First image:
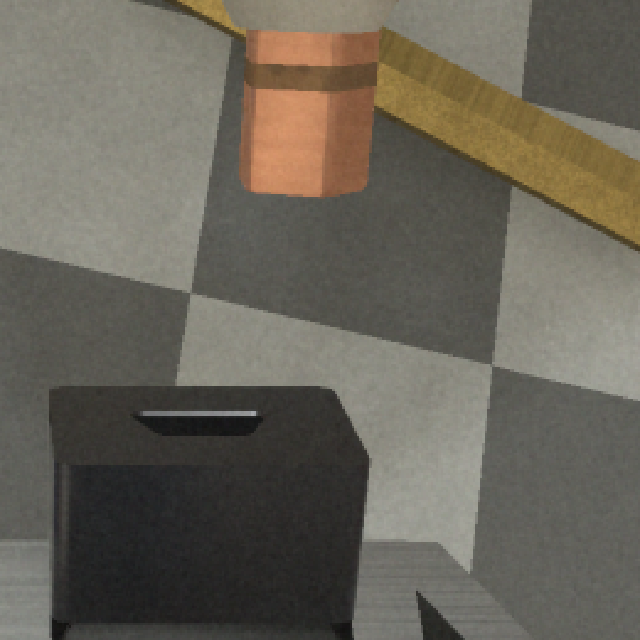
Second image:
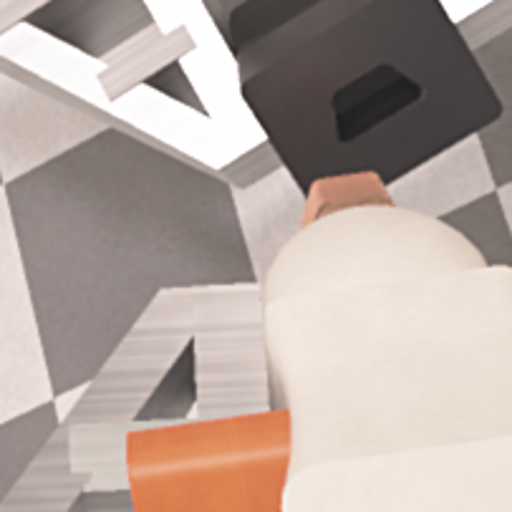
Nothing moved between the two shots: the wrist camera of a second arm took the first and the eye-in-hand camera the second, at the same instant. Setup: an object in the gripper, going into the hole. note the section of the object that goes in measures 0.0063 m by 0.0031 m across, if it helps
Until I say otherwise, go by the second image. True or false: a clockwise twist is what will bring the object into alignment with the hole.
False

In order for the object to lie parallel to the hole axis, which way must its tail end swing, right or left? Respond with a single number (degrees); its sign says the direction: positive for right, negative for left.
-0.5

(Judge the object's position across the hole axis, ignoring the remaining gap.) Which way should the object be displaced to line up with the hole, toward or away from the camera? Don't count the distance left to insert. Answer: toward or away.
toward

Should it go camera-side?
Yes.

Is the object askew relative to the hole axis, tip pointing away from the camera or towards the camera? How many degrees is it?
1.1° towards

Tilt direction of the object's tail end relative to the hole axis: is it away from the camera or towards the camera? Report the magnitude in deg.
1.1° away
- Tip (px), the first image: [294, 189]
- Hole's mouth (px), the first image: [201, 423]
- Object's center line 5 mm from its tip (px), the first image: [302, 78]
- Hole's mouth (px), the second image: [371, 100]
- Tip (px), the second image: [346, 197]
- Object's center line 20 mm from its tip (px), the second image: [385, 320]
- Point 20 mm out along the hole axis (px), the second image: [406, 191]
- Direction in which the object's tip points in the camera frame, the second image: [-0.05, -0.43, 0.90]
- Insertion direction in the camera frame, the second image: [-0.04, -0.41, 0.91]
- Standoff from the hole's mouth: 11.1 mm
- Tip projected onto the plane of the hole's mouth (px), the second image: [332, 146]
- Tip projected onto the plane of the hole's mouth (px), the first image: [277, 414]
